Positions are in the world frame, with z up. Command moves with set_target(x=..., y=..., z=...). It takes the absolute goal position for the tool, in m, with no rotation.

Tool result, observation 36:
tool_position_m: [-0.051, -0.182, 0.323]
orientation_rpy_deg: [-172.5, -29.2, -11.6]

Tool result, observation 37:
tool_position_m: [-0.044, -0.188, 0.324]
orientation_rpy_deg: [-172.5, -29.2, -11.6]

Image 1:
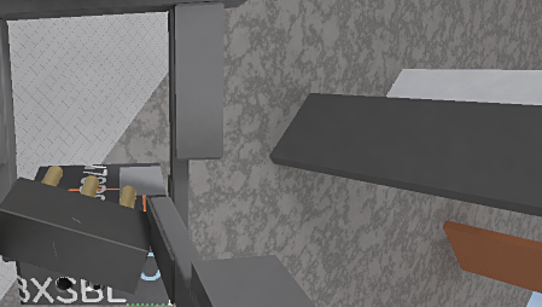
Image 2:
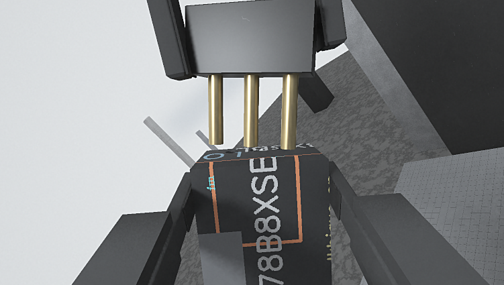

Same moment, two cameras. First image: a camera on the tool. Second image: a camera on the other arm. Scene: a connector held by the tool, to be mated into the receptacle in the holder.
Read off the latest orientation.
[-172.5, -29.2, -11.6]
